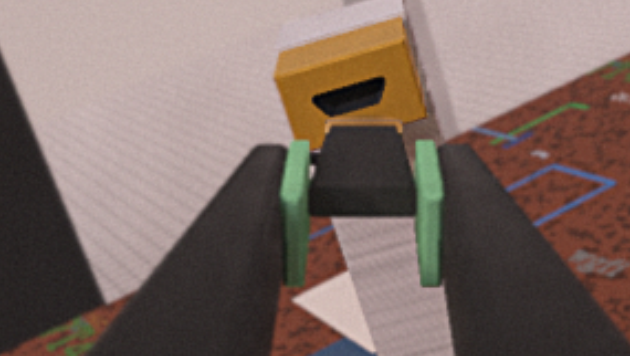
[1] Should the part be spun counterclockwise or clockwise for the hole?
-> Counterclockwise
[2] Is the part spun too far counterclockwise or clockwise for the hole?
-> Clockwise
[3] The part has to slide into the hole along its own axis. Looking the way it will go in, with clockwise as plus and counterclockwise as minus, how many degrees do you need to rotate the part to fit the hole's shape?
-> -17°
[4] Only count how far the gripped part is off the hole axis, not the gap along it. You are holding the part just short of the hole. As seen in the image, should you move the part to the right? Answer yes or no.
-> No
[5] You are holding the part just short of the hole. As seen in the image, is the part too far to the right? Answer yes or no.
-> Yes
